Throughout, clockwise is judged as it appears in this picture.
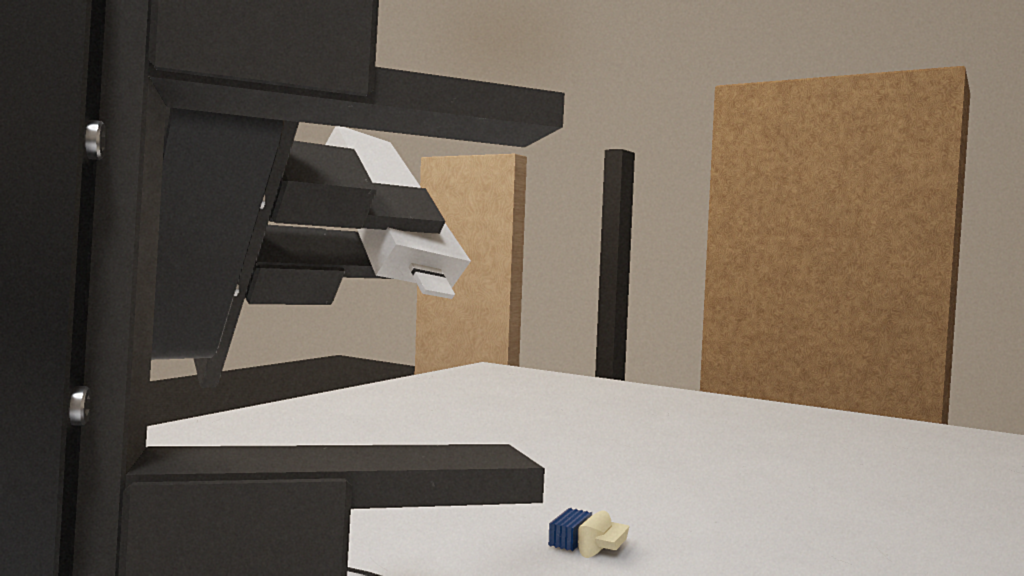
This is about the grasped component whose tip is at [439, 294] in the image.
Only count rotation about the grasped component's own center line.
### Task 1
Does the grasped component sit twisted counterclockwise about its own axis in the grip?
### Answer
No
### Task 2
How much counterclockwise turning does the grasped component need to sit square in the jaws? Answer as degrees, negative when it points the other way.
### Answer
10
